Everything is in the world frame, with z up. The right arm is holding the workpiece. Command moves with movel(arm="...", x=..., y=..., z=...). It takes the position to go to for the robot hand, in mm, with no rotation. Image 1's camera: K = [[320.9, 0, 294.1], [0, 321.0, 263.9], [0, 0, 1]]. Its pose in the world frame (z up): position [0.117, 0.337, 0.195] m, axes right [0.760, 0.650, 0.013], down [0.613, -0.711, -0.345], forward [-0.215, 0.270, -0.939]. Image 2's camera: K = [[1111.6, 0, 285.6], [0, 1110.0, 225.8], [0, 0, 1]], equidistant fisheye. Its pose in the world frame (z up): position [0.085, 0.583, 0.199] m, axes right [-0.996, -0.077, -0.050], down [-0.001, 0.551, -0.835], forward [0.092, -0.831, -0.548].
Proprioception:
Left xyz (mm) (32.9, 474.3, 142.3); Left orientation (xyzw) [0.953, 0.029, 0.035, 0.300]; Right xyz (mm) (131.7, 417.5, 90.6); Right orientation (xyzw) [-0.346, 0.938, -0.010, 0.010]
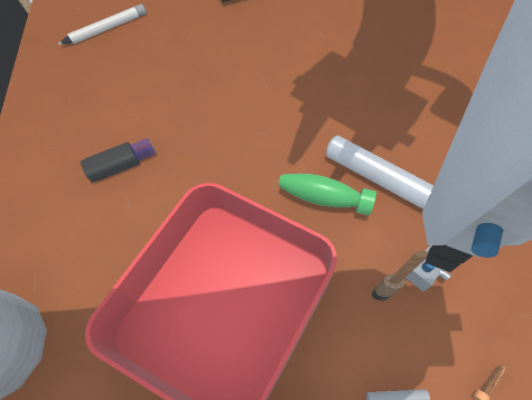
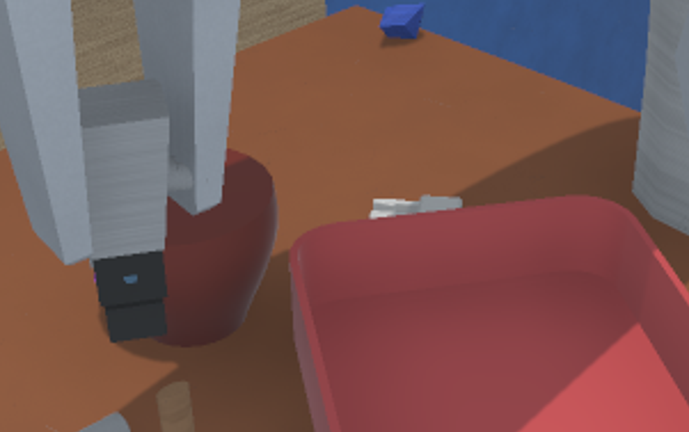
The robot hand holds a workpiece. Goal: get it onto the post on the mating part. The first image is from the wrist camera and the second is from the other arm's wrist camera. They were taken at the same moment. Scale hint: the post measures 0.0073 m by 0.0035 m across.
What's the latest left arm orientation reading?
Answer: [0.953, 0.029, 0.035, 0.300]
